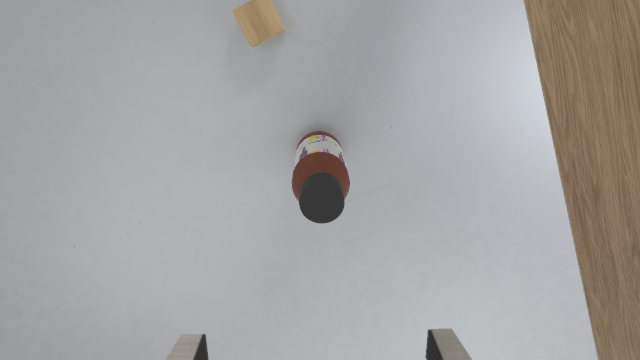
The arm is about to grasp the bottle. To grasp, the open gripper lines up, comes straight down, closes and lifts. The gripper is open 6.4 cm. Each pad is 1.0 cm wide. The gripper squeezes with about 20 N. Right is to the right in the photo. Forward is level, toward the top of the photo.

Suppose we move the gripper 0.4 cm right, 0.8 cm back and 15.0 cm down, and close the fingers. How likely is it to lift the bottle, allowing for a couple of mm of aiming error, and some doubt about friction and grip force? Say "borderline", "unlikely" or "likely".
likely

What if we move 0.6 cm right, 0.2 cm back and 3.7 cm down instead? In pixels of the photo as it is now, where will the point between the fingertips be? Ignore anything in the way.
(330, 282)

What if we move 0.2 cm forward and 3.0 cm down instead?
(316, 284)

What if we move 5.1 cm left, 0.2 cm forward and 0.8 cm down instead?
(152, 324)

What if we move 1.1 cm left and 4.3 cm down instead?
(286, 269)
